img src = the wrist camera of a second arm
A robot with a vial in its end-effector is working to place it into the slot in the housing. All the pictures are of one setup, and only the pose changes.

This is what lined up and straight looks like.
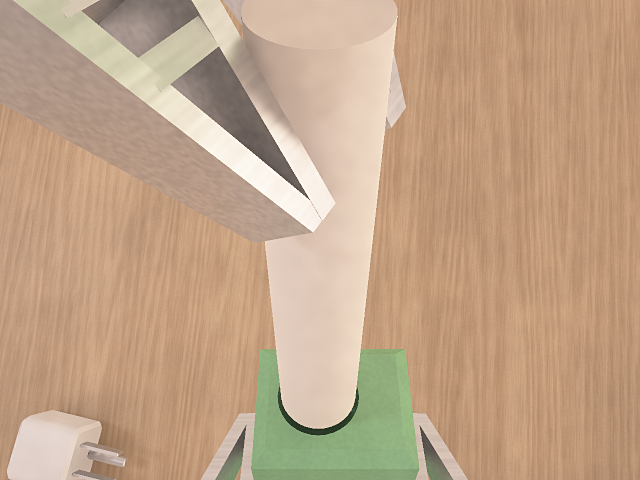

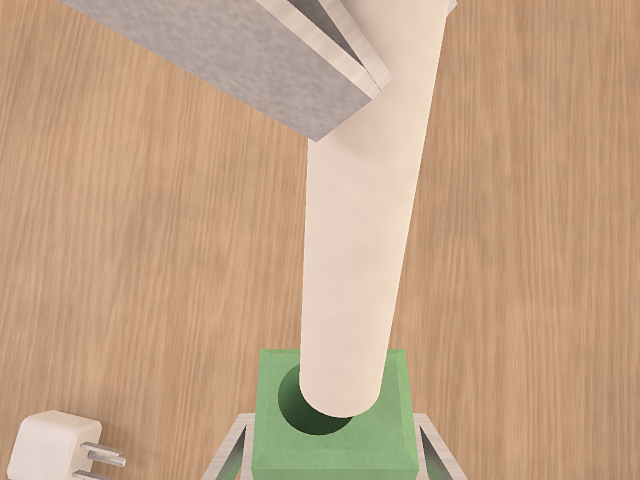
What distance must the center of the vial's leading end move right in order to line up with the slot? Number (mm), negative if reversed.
-3.5

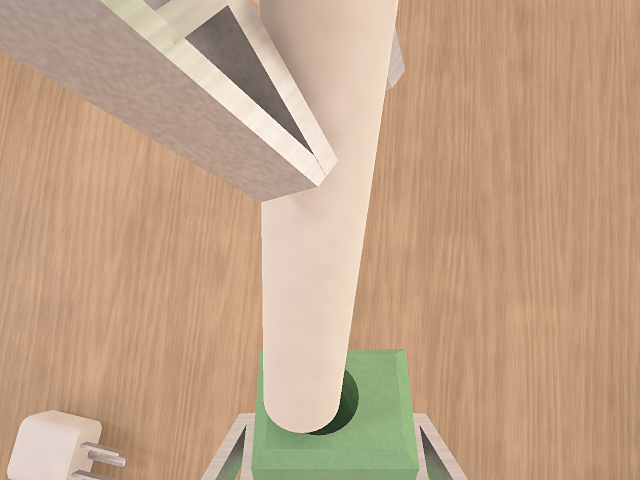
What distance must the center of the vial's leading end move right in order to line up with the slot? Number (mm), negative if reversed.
2.9

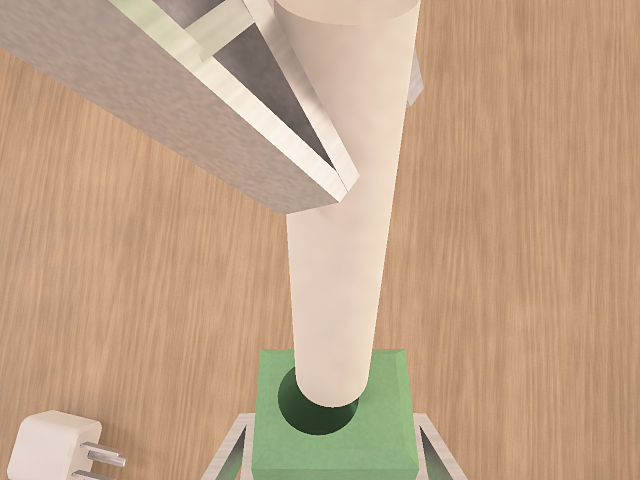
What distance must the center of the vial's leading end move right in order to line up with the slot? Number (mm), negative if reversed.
-2.3

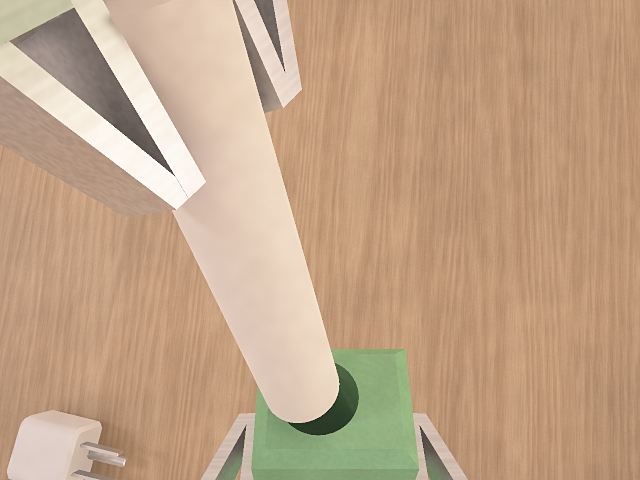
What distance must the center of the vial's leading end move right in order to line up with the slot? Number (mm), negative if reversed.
2.7

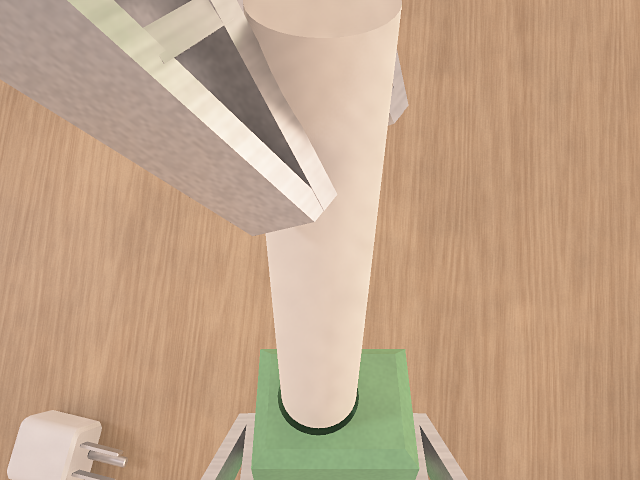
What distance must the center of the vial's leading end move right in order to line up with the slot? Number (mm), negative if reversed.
-0.1

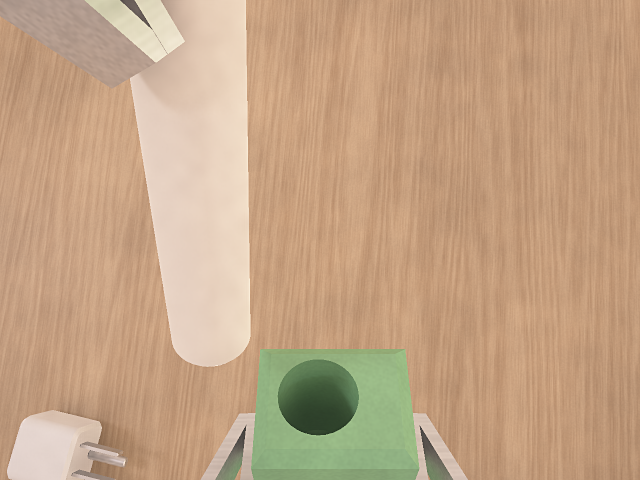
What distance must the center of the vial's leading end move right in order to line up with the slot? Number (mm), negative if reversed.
16.6
